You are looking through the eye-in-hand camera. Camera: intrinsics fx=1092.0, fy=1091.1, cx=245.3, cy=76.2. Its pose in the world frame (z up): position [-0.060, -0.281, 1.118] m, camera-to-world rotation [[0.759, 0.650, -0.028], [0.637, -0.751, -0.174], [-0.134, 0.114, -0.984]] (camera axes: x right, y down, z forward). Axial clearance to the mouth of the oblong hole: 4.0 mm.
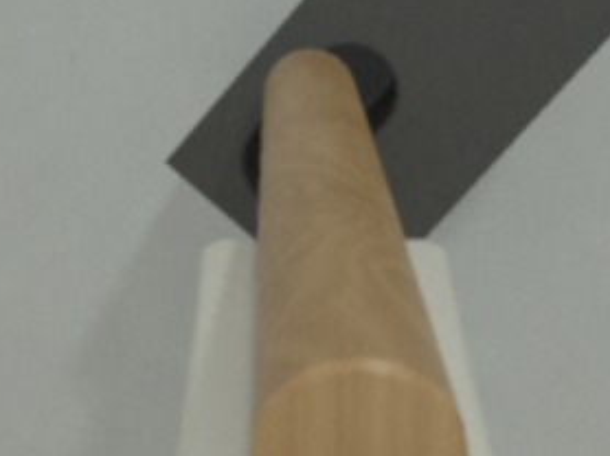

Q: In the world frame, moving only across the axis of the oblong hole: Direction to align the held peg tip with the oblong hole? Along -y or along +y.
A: +y
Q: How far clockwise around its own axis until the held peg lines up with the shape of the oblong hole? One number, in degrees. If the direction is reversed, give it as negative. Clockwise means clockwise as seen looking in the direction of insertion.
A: 40
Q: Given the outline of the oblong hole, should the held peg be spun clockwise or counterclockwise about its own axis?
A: clockwise
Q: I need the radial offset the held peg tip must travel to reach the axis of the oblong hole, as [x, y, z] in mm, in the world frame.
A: [0.0, 1.8, 0.0]
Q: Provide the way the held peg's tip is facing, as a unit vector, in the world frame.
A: [-0.15, 0.01, -0.99]
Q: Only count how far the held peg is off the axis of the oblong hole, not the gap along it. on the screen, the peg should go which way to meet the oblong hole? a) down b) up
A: b
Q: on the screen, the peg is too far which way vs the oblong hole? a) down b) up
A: a
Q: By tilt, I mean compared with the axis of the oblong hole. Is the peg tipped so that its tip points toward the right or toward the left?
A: Its tip points toward the left.
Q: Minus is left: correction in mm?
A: 1.2 mm
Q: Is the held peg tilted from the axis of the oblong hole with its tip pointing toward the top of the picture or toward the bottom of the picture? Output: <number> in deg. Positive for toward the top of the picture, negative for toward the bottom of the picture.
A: 6
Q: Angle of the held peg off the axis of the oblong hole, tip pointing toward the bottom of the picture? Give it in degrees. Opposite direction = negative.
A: -6
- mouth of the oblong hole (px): (318, 127)
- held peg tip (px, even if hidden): (309, 140)
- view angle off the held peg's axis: 16 degrees
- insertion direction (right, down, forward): [0.13, -0.11, 0.98]
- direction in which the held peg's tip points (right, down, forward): [0.03, -0.21, 0.98]
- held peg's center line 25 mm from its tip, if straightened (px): (294, 172)
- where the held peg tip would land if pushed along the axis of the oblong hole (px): (311, 135)
